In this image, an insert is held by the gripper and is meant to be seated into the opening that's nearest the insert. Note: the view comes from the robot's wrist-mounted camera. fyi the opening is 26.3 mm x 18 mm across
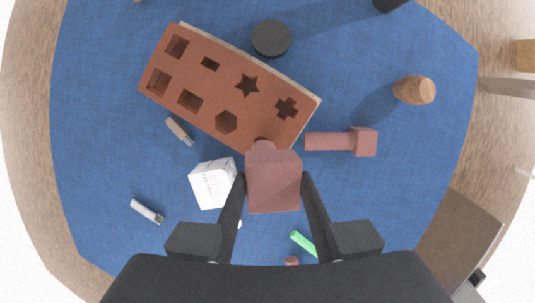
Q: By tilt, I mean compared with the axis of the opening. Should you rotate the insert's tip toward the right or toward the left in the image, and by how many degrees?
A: Toward the right, 6.1°

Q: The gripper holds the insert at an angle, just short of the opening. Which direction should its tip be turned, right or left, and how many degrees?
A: Right, 6.1 degrees

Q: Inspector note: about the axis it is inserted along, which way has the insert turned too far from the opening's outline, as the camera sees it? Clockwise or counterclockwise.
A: counterclockwise
